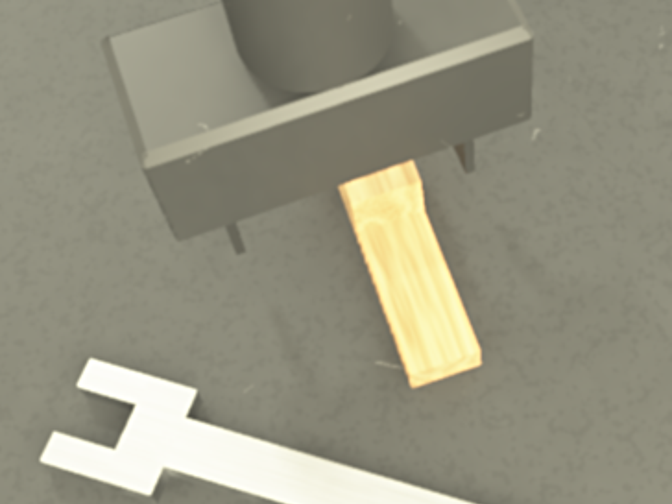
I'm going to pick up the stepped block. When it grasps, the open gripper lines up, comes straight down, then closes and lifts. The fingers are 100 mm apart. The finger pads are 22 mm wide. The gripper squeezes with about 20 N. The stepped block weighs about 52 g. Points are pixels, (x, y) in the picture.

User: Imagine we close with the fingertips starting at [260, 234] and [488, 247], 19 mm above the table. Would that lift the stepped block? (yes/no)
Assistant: no
